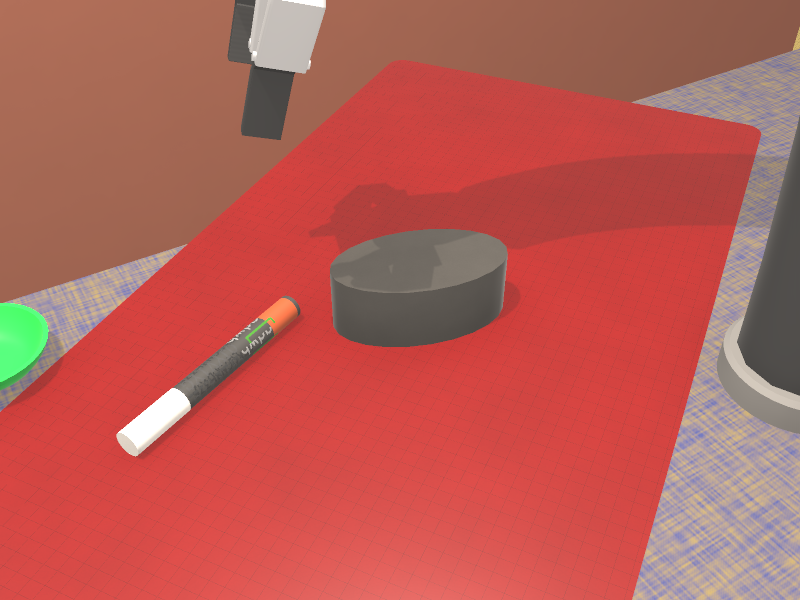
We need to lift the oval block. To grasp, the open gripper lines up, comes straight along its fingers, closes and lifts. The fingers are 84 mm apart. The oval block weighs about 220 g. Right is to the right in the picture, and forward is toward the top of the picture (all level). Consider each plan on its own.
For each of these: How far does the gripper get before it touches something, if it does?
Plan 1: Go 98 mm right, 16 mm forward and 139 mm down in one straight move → About 130 mm
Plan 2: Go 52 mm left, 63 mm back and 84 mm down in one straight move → All the way
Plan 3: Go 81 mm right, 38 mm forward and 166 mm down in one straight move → About 120 mm
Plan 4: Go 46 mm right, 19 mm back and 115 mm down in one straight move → All the way
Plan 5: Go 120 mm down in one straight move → All the way
